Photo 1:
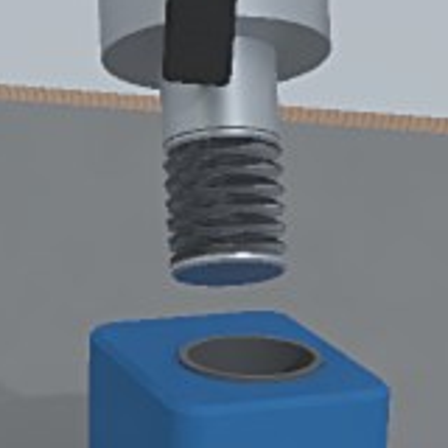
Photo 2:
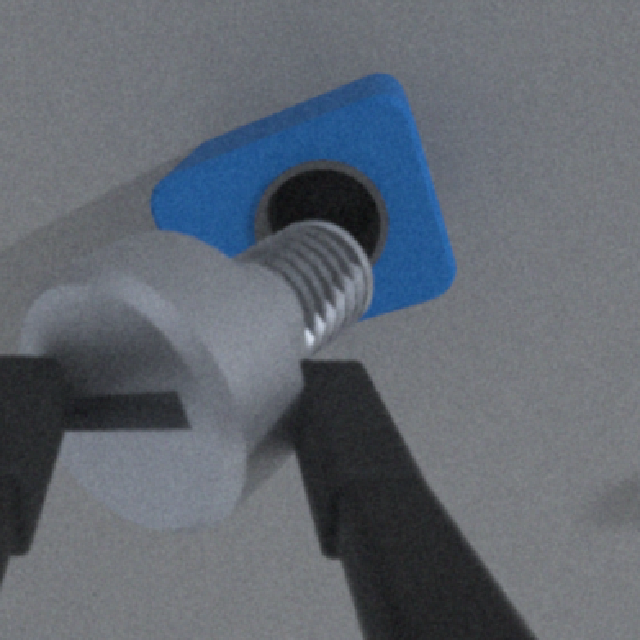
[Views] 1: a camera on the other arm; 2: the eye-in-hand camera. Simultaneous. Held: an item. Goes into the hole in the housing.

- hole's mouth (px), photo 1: (251, 355)
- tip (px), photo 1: (229, 274)
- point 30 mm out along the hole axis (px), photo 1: (257, 176)
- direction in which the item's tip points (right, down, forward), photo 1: [0.06, 1.00, -0.06]
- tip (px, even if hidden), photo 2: (322, 275)
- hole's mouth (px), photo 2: (320, 228)
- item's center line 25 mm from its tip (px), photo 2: (234, 332)
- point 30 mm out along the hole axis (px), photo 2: (309, 282)
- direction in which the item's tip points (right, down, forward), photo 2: [0.62, -0.42, 0.66]
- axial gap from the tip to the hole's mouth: 14 mm
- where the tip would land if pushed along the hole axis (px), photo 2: (326, 250)
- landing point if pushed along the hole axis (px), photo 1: (226, 357)
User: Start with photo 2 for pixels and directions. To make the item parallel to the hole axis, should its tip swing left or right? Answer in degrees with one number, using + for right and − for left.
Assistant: -27
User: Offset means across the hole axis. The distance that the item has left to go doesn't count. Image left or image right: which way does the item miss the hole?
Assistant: Image right
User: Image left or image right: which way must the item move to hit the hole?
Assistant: Image left
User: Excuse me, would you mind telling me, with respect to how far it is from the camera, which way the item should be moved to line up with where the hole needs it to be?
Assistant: Nearer the camera
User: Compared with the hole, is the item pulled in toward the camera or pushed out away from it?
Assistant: Pushed out
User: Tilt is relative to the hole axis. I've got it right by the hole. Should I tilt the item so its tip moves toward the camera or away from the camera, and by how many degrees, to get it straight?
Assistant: Tip away from the camera, 9°
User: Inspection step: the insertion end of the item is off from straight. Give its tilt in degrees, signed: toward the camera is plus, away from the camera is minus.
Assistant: 9°
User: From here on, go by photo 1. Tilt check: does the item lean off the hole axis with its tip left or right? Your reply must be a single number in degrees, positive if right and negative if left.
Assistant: 5
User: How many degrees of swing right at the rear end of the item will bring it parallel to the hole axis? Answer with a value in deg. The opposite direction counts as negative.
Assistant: 5
